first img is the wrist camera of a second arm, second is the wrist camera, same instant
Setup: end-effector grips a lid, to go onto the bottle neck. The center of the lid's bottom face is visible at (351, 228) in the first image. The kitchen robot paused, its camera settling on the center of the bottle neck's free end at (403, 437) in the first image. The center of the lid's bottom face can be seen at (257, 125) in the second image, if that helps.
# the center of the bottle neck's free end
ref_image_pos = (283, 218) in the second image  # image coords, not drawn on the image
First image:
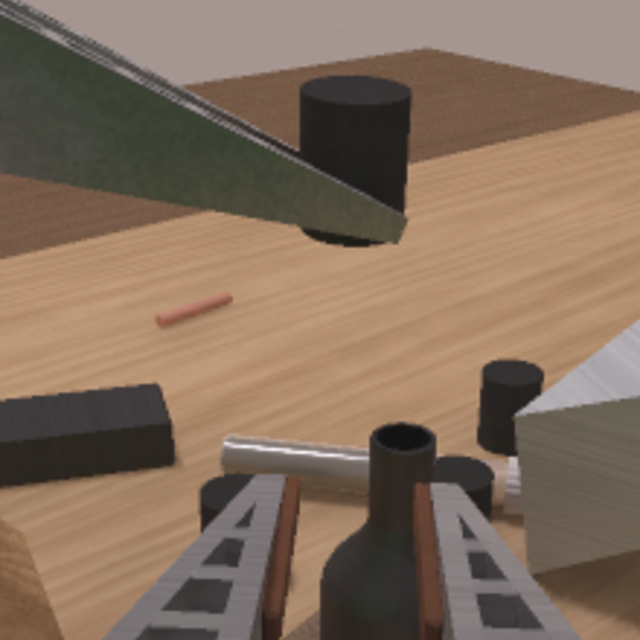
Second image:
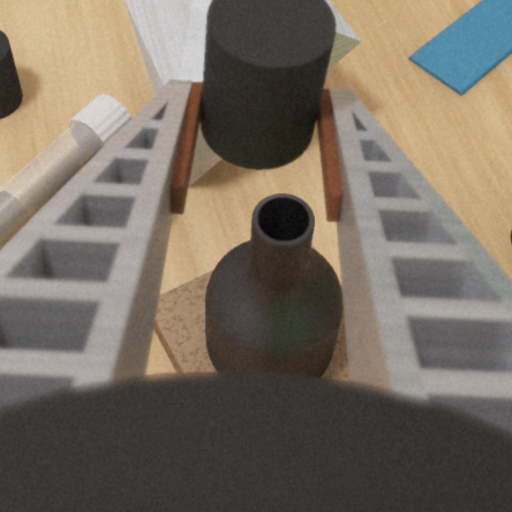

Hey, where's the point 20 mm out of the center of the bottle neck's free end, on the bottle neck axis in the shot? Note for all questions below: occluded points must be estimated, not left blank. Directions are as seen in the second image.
(289, 164)

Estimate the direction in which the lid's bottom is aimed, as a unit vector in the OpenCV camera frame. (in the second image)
[-0.10, 0.65, 0.76]

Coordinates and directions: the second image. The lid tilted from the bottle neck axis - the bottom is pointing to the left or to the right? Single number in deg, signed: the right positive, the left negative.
-3

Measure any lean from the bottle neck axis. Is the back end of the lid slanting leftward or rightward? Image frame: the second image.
It slants rightward.

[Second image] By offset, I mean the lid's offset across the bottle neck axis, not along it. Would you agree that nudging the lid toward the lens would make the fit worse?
Yes

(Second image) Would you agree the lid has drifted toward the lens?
Yes

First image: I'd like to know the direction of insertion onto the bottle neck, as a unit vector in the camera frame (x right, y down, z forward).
[-0.02, 0.85, 0.53]

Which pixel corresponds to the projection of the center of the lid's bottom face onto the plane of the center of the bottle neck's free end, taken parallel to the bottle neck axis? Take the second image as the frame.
(249, 253)

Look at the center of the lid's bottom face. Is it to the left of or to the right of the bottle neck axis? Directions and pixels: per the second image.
left

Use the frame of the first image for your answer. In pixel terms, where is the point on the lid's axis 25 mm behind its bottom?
(356, 91)

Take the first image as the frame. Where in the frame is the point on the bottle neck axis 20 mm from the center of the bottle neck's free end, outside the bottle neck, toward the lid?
(406, 347)

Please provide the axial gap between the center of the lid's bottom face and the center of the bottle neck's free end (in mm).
42.9 mm

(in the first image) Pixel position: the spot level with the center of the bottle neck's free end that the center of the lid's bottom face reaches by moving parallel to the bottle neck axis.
(349, 430)

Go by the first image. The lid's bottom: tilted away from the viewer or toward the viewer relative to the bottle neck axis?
away

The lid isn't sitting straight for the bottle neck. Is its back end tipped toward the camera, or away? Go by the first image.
Toward
